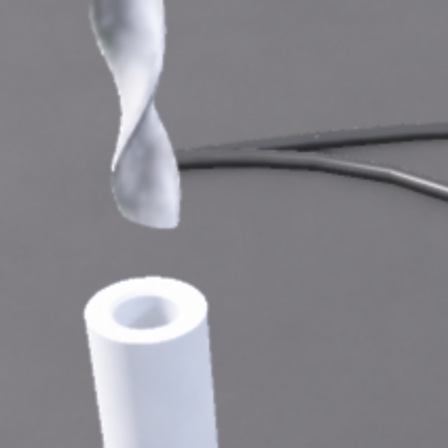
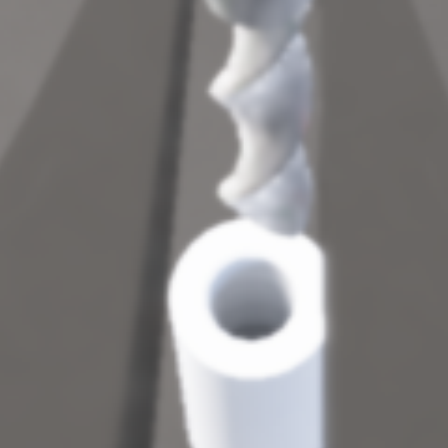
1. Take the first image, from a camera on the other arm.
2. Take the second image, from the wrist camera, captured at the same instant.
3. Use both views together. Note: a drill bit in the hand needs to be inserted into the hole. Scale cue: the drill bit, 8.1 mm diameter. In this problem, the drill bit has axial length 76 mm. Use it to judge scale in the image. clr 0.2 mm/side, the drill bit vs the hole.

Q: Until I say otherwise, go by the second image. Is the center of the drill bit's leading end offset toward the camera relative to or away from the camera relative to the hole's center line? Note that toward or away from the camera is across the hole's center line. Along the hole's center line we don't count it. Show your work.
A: The second image: bottom at (265, 210), hole at (252, 296)
The first image: bottom at (149, 217), hole at (146, 309)
Let g be the gap along the axis, d the offset away from the second image's camera, and s the offset to the right in the second image
s ≈ 1.5 mm
In the second image it looks 7.4 mm out along the axis: 0.35 g + 0.94 d - 0.01 s = 7.4
In the first image it looks 10.9 mm out along the axis: 0.85 g + 0.53 d - 0.01 s = 10.9
Solving: g = 10.3 mm, d = 4.0 mm
So: away
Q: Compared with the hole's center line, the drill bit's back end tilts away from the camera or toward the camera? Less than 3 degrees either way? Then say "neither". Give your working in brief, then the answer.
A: If it were straight, the drill bit would be seen about 23° from end-on
It's seen about 23° from end-on
Its back end leans 23 - 23 = 0°
So: neither
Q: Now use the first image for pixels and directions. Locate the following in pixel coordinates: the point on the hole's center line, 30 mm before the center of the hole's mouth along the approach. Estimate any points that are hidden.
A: (119, 77)
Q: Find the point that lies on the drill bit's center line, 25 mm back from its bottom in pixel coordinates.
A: (127, 14)
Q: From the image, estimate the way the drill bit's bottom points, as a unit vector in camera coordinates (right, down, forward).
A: [-0.02, 0.76, 0.64]
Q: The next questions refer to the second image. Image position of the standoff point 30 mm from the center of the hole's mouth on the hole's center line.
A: (245, 162)
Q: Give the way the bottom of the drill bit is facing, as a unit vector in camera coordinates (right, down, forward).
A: [0.00, 0.56, 0.83]
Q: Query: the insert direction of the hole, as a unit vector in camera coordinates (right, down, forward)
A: [0.00, 0.56, 0.83]
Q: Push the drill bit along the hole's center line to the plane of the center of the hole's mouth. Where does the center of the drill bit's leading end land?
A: (267, 254)
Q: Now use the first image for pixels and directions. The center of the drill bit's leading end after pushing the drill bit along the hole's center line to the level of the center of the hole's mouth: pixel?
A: (157, 291)
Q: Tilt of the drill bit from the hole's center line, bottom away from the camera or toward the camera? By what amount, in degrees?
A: 0 degrees
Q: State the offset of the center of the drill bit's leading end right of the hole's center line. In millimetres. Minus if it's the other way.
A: 1.6
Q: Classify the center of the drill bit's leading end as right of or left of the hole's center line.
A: right
